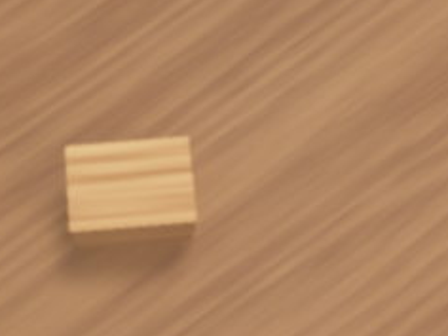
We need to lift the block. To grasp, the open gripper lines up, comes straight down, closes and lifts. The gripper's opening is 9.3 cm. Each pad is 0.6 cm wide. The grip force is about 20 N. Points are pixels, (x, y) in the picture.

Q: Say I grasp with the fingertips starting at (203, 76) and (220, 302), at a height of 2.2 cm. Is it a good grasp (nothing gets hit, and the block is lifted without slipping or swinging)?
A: No.
